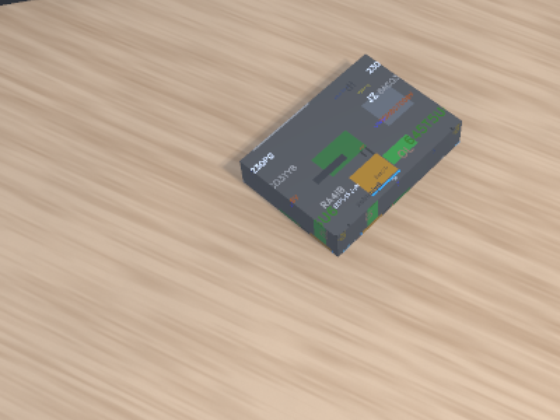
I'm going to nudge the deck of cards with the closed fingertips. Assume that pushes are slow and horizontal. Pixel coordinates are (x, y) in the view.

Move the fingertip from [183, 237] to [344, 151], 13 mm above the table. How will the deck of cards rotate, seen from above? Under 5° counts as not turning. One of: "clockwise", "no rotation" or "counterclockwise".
no rotation
